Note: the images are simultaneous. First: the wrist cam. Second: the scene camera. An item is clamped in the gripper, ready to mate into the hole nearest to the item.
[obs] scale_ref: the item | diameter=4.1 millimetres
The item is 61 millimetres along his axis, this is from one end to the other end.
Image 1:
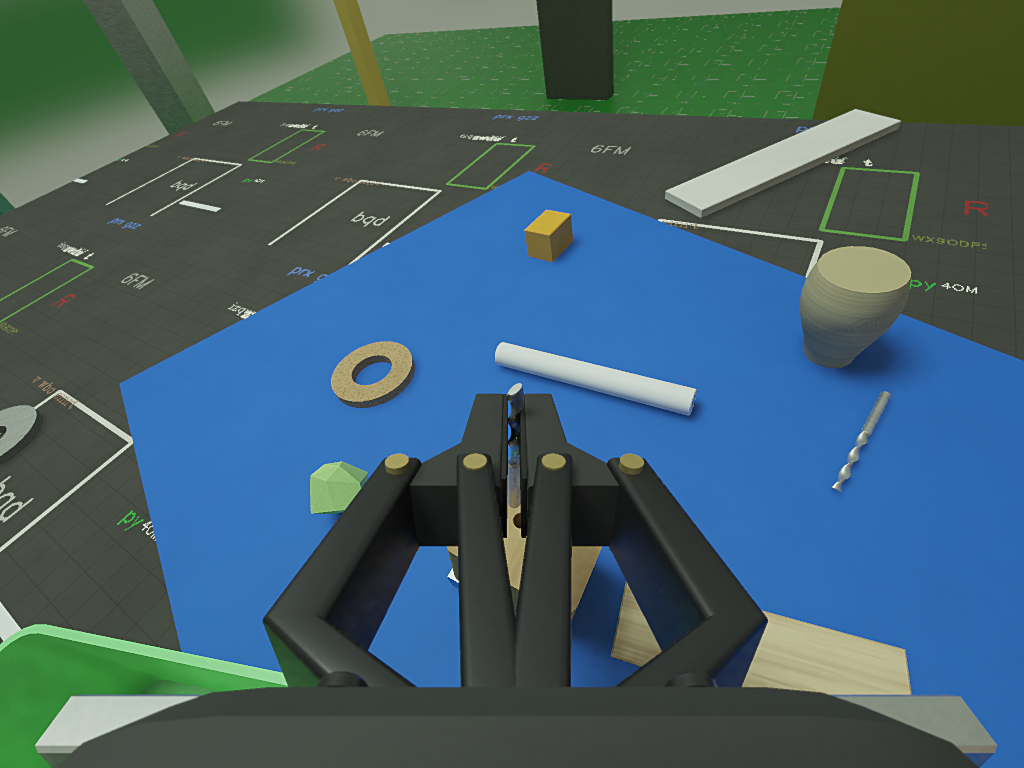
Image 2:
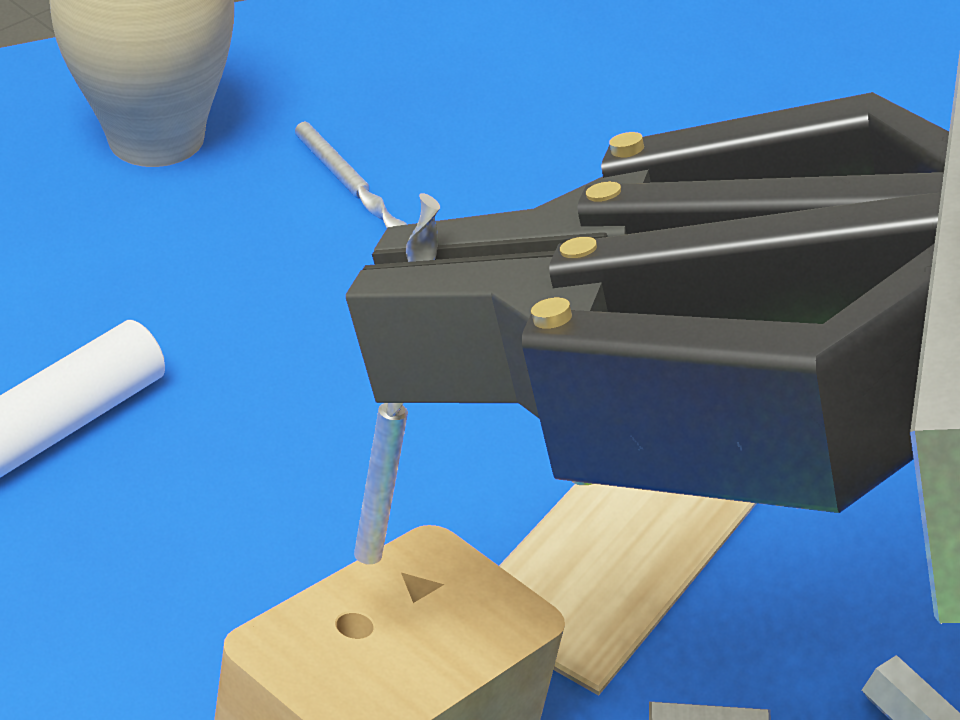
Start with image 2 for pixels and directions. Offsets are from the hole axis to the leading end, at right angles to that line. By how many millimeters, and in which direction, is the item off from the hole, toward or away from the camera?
2.9 mm toward the camera
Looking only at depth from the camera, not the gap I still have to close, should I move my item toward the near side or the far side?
Toward the far side.
